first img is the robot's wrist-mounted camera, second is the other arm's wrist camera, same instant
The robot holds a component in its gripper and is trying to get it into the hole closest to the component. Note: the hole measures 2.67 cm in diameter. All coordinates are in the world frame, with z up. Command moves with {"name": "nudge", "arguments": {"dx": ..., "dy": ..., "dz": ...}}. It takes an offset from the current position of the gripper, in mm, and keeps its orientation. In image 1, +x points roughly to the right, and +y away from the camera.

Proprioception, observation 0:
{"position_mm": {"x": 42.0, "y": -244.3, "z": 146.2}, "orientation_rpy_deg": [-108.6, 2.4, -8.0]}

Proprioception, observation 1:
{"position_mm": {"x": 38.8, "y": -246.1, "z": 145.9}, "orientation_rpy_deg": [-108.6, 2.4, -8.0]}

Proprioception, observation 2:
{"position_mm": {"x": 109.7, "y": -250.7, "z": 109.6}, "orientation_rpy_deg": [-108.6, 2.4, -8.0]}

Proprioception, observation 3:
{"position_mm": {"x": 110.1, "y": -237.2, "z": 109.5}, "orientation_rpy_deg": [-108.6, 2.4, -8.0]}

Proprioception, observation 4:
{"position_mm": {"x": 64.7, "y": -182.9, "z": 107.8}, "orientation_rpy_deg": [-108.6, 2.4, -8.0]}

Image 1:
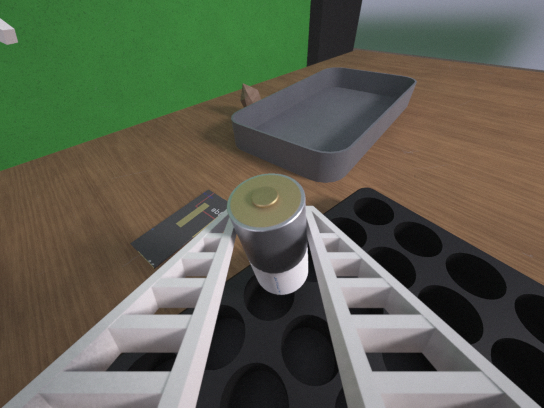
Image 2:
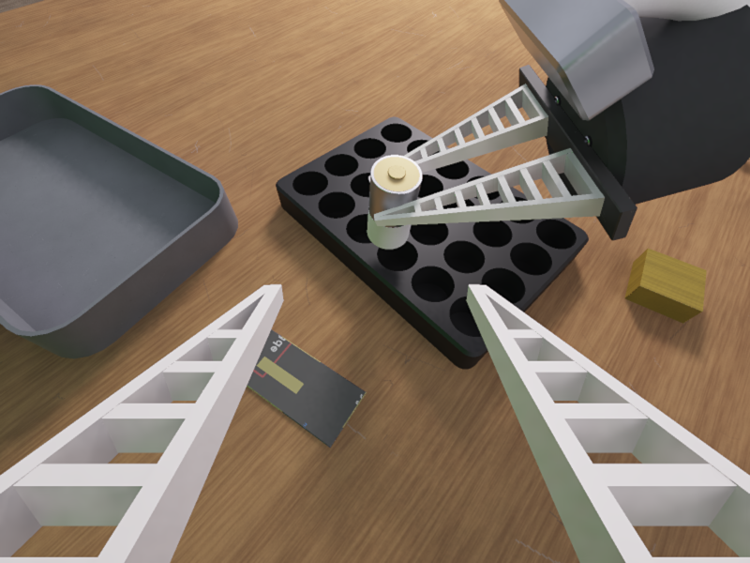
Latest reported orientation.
[-108.6, 2.4, -8.0]

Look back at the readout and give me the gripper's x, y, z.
{"x": 64.7, "y": -182.9, "z": 107.8}
